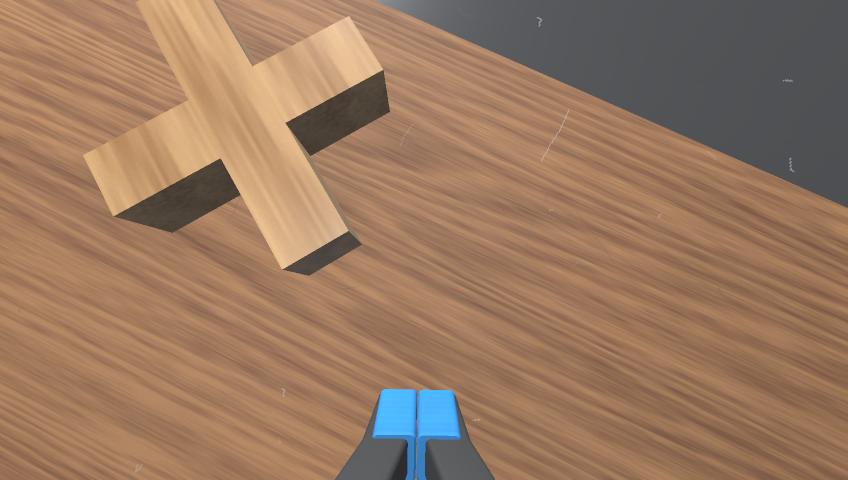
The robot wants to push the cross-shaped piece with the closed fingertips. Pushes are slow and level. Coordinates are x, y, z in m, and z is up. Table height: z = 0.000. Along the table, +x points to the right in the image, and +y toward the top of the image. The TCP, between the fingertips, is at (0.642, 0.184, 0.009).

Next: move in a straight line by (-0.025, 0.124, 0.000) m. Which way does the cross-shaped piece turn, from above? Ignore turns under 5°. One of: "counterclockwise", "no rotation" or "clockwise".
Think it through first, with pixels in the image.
The push goes from (417, 409) to (346, 37).
In the image, it goes mostly up.
The center of mass is at (255, 130). Projected to the push's height, it's at (260, 135).
The push's line passes right of the center of mass.
Pushing up, right of the center of mass, turns it counterclockwise.
Answer: counterclockwise
